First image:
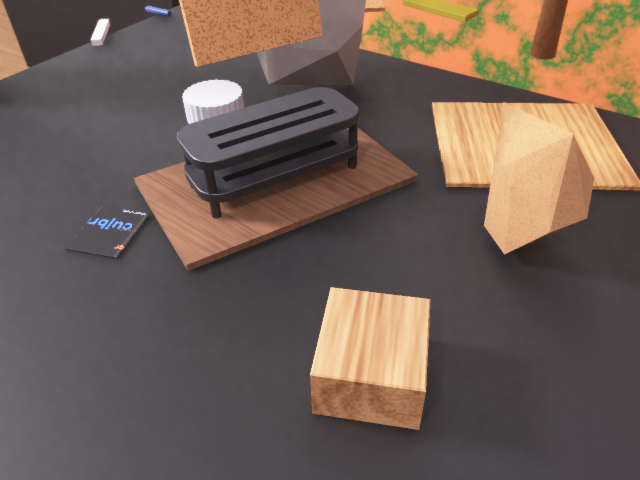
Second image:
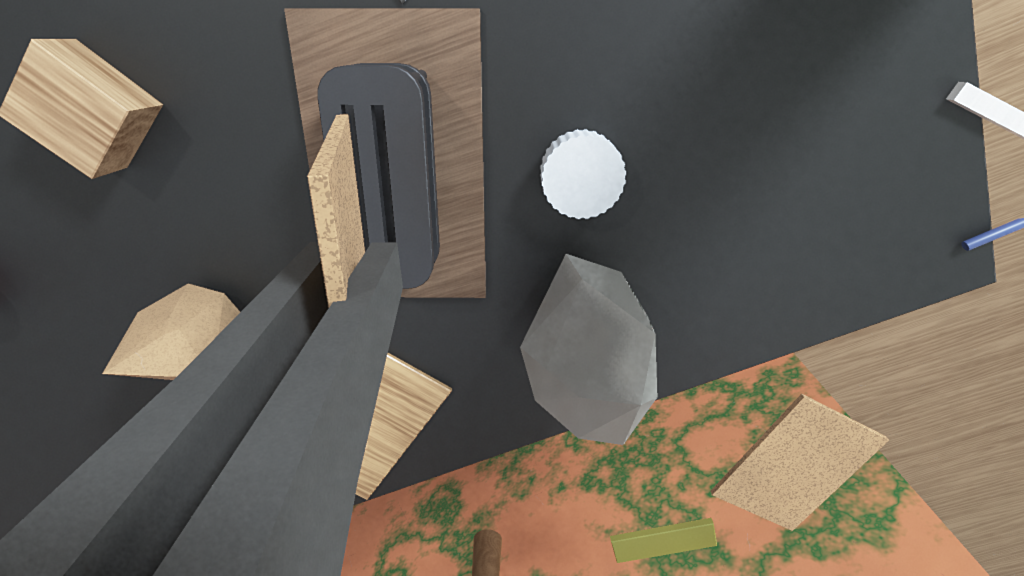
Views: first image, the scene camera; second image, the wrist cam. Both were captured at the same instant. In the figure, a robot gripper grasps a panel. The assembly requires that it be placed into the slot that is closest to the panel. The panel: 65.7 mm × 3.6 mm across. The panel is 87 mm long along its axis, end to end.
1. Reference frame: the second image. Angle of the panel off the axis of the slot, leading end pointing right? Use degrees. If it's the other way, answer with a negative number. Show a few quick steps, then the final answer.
Leading end at (354, 210)
50 mm back along its center line: (348, 263)
If it were straight, that would be at (303, 264)
The difference has a component of 43.6 px right
At about 3.66 px/mm, that's 43.6 / 3.66 = 11.9 mm
Its rear end leans asin(11.9 / 50) = 14° that way, so its leading end points left
Final answer: -14
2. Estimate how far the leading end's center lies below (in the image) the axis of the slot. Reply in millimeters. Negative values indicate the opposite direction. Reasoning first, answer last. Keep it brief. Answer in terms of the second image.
Leading end at (354, 210), slot at (385, 188)
Gap along the axis ≈ 37.5 mm
Pushed straight in, it lands at (379, 185)
Its miss has a component of 3.7 px up in the image
Scale that way ≈ 2.36 px/mm
Offset = 3.7 / 2.36 = 1.6 mm
Final answer: -1.6
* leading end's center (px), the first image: (261, 50)
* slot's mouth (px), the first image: (268, 118)
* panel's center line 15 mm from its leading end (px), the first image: (255, 17)
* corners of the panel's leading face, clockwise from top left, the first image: (195, 66), (319, 35), (322, 36), (197, 67)
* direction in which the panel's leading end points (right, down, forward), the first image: [0.14, 0.86, 0.48]
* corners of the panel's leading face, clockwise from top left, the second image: (336, 114), (348, 114), (370, 293), (360, 294)
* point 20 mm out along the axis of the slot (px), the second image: (373, 201)
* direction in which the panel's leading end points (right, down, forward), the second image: [-0.23, -0.42, 0.88]
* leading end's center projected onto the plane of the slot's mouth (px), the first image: (268, 120)
